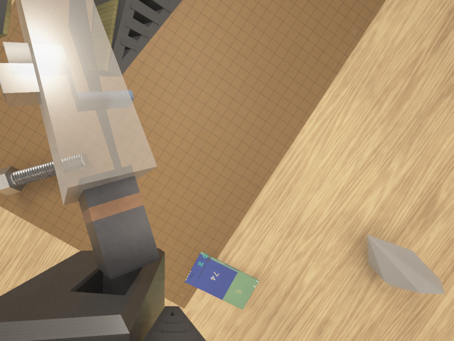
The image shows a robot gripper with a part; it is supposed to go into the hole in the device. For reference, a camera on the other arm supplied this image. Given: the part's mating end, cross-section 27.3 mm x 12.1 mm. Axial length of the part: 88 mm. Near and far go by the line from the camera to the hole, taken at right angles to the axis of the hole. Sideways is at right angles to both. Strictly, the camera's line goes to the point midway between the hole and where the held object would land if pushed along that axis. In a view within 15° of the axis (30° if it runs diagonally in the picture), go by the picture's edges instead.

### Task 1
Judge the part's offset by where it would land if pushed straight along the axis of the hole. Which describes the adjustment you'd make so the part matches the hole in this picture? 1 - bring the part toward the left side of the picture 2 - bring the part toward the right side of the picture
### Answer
1

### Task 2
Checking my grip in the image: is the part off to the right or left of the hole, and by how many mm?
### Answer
Right, 3.0 mm

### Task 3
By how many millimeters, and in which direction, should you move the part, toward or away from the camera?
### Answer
2.4 mm away from the camera

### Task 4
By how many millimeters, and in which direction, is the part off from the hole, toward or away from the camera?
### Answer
2.4 mm toward the camera

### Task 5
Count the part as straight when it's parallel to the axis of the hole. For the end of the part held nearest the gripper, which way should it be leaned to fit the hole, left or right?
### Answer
right
